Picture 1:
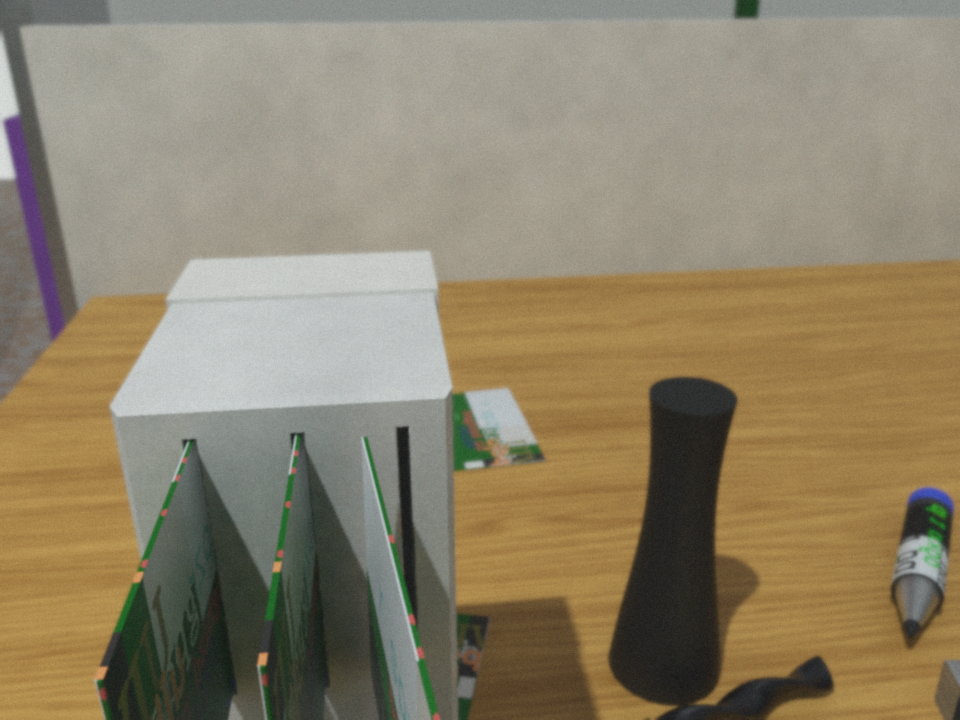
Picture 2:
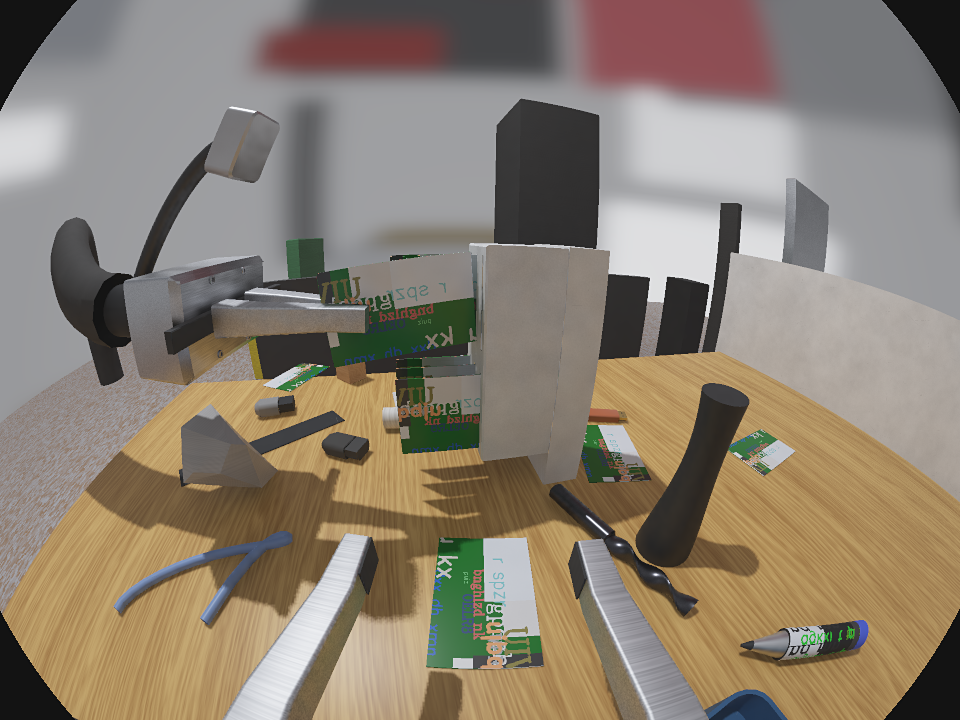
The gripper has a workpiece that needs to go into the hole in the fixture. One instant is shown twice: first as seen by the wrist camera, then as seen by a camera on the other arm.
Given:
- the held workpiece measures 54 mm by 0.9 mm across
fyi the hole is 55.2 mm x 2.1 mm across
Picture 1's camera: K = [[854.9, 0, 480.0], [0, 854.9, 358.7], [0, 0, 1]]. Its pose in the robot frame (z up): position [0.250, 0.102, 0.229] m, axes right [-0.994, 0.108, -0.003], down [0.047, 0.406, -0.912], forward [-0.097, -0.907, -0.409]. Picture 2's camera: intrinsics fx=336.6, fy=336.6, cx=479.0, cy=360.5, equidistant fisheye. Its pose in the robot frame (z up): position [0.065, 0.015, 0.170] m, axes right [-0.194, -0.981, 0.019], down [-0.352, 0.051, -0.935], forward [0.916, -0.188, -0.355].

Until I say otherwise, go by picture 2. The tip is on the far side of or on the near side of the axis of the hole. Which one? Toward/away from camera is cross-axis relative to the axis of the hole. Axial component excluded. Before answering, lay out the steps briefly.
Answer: Picture 2: tip at (473, 297), hole at (481, 304)
Picture 1: tip at (369, 565), hole at (408, 562)
Let g be the gap along the axis, d the offset away from picture 2's camera, and s the offset downward in picture 2
s ≈ -3.9 mm
In picture 2 it looks 4.7 mm out along the axis: 0.98 g + 0.21 d = 4.7
In picture 1 it looks -6.9 mm across the axis (right is positive): -0.99 d + 0.17 s = -6.9
Solving: g = 3.4 mm, d = 6.3 mm
So: far side
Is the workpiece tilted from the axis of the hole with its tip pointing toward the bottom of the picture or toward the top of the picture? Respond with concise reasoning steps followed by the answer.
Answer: Tip at (473, 297)
50 mm back along its center line: (388, 310)
If it were straight, that would be at (387, 300)
The difference has a component of 10.1 px toward the bottom of the picture
At about 1.78 px/mm, that's 10.1 / 1.78 = 5.7 mm
Its back end leans asin(5.7 / 50) = 7° that way, so its tip points toward the top of the picture
So: up
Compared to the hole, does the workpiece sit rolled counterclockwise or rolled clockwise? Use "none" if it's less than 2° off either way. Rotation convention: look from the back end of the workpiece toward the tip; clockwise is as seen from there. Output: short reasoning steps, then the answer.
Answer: Across its tip, its midline runs from (470, 254) to (476, 338)
Matched to the hole, that would run from (470, 253) to (476, 338)
So it's rolled about 1° clockwise
So: none
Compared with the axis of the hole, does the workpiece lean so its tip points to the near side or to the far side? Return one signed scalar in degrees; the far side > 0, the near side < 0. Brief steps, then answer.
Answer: If it were straight, the workpiece would be seen about 79° from end-on
It's seen about 72° from end-on
Its back end leans 79 - 72 = 7° to the near side, so its tip points to the far side
So: +7
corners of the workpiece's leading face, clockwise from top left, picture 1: (361, 443), (367, 443), (375, 668), (370, 669)
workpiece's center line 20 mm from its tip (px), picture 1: (387, 653)
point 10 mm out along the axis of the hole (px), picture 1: (411, 599)
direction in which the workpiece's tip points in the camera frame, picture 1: [-0.25, -0.47, 0.84]
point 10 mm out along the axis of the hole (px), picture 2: (464, 304)
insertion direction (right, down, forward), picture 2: [0.98, -0.05, 0.20]
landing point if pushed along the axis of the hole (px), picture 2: (479, 297)
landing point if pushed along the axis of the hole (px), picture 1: (369, 553)
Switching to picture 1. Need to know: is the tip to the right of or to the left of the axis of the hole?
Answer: left
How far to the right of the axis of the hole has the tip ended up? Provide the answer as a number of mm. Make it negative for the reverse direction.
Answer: -7.0
